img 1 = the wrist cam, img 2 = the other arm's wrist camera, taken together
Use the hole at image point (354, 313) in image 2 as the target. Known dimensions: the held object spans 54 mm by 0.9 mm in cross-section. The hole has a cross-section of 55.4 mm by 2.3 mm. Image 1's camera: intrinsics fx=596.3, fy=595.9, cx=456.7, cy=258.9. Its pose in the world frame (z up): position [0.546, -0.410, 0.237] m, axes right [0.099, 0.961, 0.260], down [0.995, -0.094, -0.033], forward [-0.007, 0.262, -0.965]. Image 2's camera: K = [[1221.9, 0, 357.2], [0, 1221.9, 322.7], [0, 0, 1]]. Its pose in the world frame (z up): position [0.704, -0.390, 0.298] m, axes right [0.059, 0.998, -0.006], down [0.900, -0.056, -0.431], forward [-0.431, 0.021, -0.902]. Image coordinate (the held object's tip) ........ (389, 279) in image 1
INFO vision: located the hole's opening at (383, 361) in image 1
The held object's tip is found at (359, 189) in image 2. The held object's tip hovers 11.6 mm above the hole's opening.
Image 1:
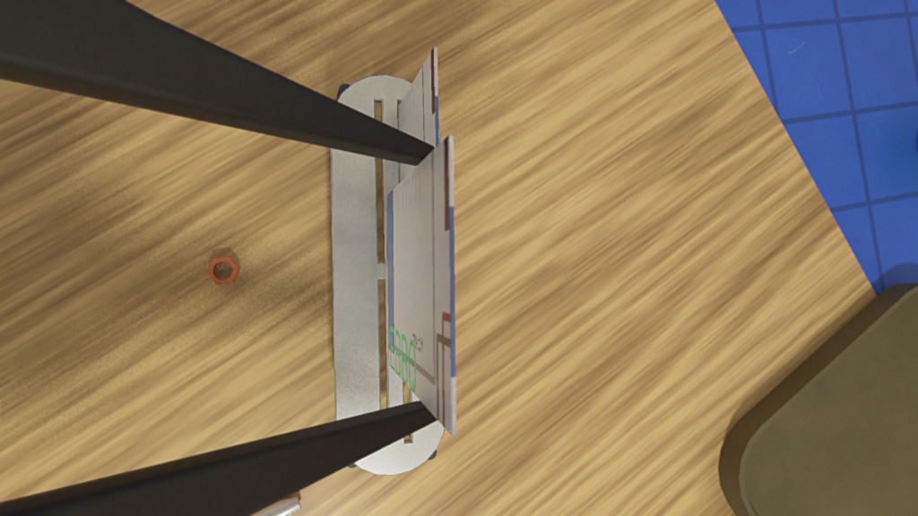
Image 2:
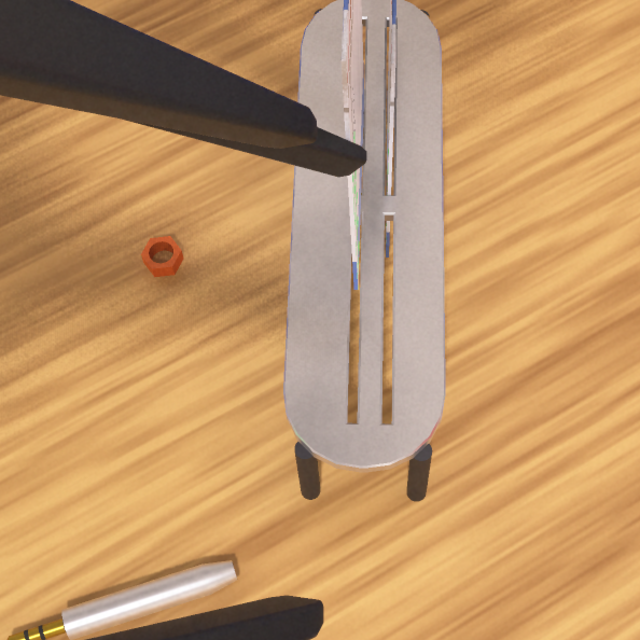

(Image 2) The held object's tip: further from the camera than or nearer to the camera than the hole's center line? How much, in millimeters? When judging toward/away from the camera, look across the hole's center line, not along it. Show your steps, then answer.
Leading end at (359, 189), hole at (354, 313)
Gap along the axis ≈ 11.6 mm
Pushed straight in, it lands at (359, 214)
Its miss has a component of 99.4 px further from the camera
Scale that way ≈ 3.62 px/mm
Offset = 99.4 / 3.62 = 27.5 mm
Final answer: Further, 27.5 mm

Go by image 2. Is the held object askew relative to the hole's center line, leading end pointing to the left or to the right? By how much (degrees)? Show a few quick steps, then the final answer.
Leading end at (359, 189)
50 mm back along its center line: (354, 60)
If it were straight, that would be at (358, 58)
The difference has a component of 4.2 px to the left
At about 4.93 px/mm, that's 4.2 / 4.93 = 0.9 mm
Its back end leans asin(0.9 / 50) = 1° that way, so its leading end points to the right
Final answer: Right, 1°

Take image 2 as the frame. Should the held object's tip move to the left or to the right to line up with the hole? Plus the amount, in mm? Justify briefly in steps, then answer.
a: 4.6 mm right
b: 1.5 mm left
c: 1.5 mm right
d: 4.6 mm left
Leading end at (359, 189), hole at (354, 313)
Gap along the axis ≈ 11.6 mm
Pushed straight in, it lands at (359, 214)
Its miss has a component of 6.1 px to the right
Scale that way ≈ 4.11 px/mm
Offset = 6.1 / 4.11 = 1.5 mm
Final answer: b

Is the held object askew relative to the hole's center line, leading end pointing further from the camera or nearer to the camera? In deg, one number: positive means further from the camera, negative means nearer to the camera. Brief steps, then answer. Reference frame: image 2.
If it were straight, the held object would be seen about 32° from end-on
It's seen about 31° from end-on
Its back end leans 32 - 31 = 1° nearer to the camera, so its leading end points further from the camera
Final answer: 1

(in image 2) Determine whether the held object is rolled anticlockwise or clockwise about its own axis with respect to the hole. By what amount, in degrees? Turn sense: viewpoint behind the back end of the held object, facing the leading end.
Clockwise, 1°

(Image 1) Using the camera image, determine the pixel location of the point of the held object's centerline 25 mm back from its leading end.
(400, 280)

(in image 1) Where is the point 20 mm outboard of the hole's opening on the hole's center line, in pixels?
(392, 369)

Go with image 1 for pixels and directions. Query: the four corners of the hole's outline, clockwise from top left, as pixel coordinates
(378, 279), (385, 279), (388, 443), (381, 444)

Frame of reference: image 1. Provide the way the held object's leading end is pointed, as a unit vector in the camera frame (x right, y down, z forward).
[-0.24, 0.02, 0.97]

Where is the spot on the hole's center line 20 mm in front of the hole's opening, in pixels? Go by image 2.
(354, 274)

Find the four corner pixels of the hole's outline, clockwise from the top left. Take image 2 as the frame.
(352, 213), (361, 214), (357, 421), (347, 421)

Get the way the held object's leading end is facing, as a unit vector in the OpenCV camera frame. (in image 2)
[0.02, 0.42, 0.91]

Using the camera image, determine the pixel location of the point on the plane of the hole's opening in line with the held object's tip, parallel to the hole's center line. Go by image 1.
(383, 279)
